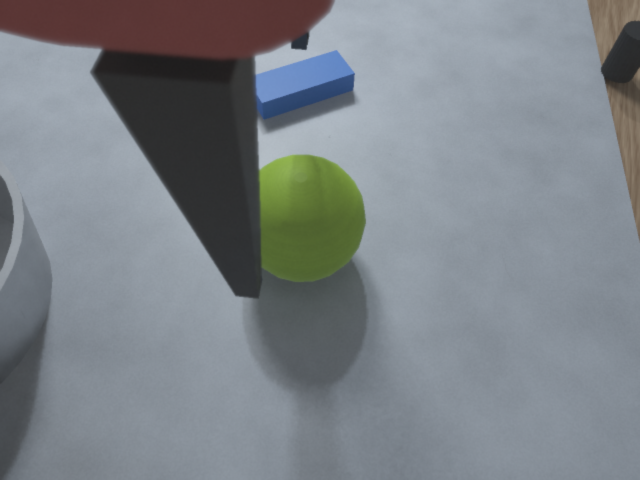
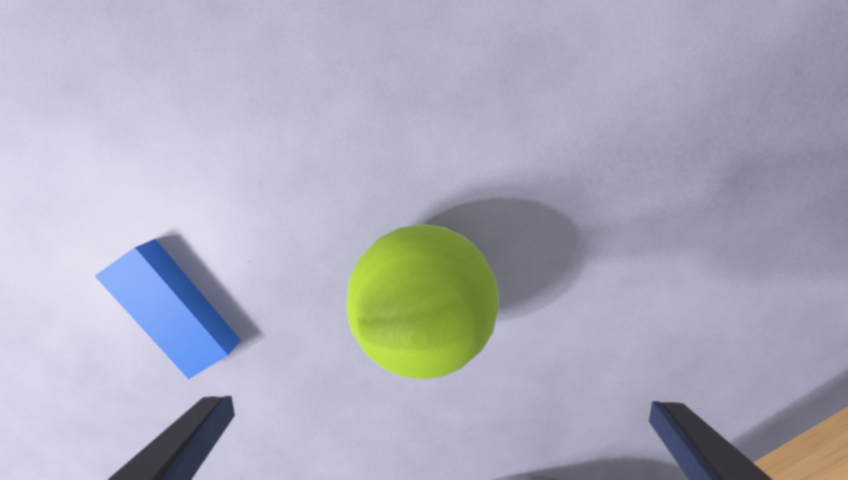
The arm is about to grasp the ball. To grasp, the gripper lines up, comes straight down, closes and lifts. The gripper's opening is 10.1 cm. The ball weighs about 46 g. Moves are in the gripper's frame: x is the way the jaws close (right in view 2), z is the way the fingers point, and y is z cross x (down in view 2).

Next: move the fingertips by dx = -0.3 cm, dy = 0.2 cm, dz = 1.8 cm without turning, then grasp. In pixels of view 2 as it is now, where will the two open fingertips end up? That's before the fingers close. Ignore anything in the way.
(252, 368) and (604, 371)

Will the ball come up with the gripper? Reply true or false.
false

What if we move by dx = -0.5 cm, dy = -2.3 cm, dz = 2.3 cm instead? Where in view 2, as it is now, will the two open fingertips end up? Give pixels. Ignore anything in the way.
(243, 284) and (601, 285)

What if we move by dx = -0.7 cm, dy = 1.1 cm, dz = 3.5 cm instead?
(266, 363) and (569, 366)
